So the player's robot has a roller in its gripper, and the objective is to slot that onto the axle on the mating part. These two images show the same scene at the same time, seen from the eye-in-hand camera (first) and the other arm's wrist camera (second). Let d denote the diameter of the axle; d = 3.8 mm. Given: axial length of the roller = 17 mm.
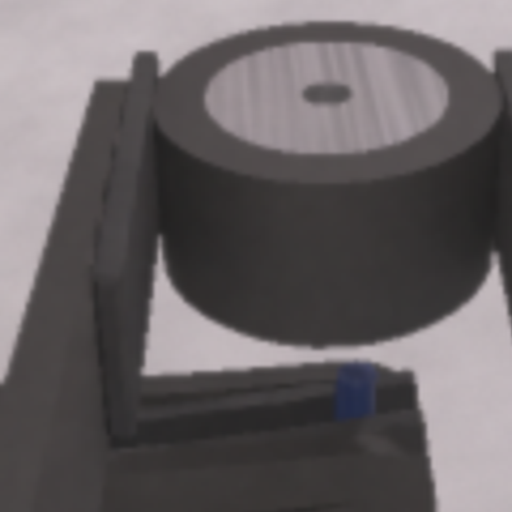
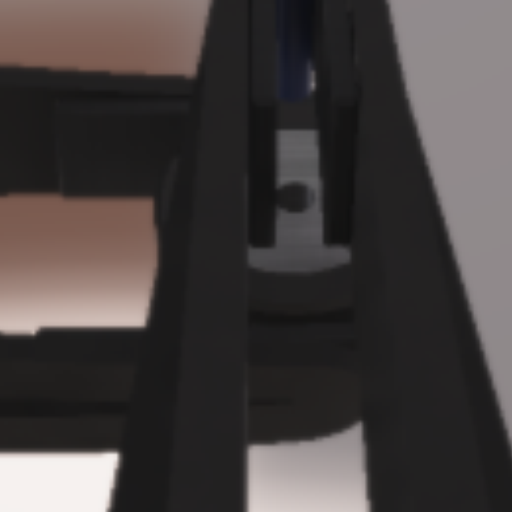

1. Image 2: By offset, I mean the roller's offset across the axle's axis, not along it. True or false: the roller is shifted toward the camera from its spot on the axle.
True
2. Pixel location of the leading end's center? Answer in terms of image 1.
(328, 254)
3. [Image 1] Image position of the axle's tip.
(356, 368)
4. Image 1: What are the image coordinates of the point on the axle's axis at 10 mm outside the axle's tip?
(359, 285)
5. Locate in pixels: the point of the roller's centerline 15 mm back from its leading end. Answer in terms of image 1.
(326, 109)
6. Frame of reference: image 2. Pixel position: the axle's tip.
(291, 91)
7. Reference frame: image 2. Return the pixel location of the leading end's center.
(295, 197)
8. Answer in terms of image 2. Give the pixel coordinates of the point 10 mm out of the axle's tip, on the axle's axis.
(290, 157)
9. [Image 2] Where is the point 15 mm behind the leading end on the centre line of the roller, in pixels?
(295, 281)
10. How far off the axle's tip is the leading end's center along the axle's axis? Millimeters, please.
13.2 mm
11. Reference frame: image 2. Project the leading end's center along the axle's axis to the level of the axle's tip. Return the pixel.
(297, 111)
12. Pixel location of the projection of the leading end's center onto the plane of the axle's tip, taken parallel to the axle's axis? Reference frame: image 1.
(326, 366)
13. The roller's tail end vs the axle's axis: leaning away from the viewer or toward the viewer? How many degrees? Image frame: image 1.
Away, 1°
